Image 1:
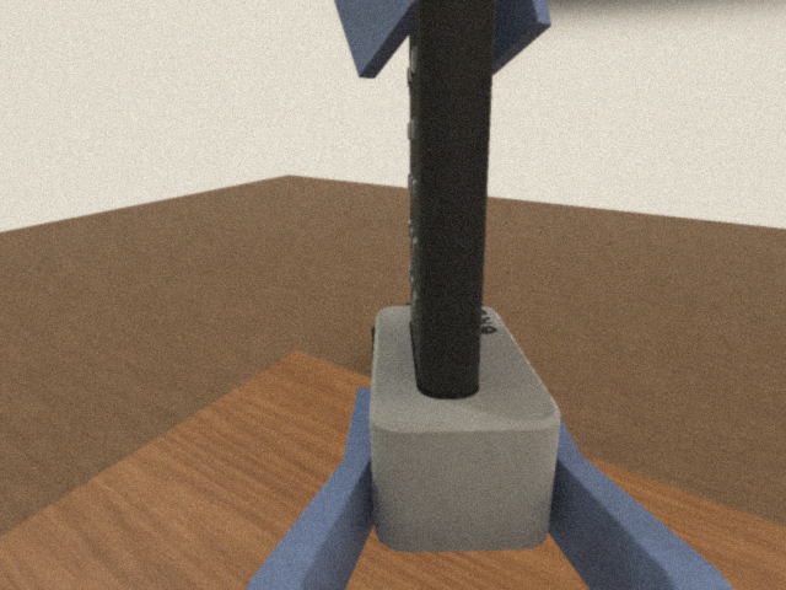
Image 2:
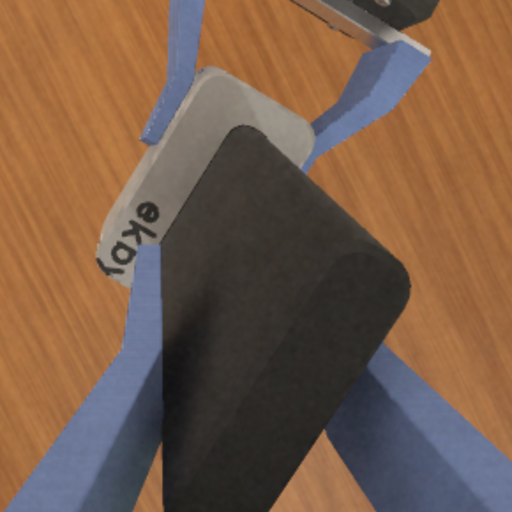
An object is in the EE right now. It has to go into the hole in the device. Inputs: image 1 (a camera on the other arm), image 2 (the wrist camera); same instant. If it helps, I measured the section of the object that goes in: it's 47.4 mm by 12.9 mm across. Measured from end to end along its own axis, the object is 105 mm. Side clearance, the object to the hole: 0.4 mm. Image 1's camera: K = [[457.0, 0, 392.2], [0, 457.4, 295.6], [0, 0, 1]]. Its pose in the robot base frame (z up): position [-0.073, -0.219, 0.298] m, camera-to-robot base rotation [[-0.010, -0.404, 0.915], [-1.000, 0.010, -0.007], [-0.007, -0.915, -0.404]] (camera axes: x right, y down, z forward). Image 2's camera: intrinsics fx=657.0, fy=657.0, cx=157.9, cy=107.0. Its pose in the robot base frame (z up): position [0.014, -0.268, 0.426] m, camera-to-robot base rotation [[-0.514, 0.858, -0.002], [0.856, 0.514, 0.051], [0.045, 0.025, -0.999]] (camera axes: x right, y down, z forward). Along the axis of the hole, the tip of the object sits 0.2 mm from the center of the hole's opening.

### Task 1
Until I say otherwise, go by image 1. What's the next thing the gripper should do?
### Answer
It's lined up and straight, so slide it straight in.
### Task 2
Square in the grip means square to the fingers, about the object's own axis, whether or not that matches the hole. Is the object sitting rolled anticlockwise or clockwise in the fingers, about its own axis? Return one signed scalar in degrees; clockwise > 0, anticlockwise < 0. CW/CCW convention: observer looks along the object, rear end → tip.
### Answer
31.5
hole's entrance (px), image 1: (438, 349)
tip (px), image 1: (439, 349)
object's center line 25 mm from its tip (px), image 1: (441, 253)
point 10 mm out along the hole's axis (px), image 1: (439, 313)
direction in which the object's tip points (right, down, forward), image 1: [0.02, 0.95, 0.32]
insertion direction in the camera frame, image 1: [0.02, 0.95, 0.31]
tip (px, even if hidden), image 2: (212, 200)
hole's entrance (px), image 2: (213, 200)
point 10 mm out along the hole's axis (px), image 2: (216, 209)
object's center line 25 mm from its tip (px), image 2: (221, 225)
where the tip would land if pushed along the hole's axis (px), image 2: (212, 200)
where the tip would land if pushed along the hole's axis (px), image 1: (439, 349)
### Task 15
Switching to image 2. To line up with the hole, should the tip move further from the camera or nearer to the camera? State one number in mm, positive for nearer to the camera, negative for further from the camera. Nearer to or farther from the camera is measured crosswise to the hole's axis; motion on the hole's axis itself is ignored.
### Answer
-0.2
